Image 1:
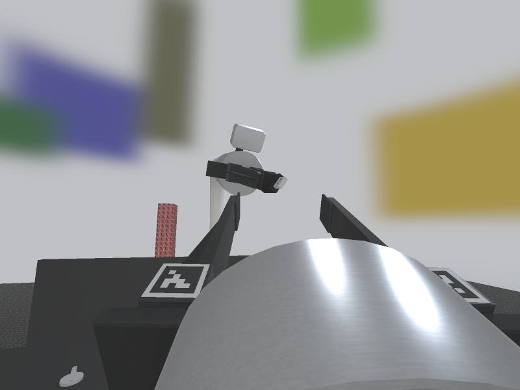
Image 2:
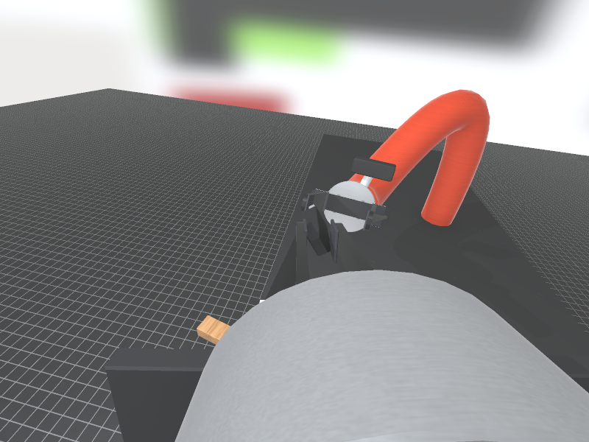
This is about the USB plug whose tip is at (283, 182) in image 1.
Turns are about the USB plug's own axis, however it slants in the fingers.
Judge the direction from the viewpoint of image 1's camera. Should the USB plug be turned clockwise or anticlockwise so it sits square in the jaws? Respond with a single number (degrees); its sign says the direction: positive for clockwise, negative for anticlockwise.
-29.5

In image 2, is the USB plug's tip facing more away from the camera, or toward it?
Away

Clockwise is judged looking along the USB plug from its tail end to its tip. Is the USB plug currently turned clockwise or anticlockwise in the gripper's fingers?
Anticlockwise

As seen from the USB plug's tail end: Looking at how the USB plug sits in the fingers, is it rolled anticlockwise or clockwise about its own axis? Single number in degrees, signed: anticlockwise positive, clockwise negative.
+29.5

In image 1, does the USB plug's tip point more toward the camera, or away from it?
Toward
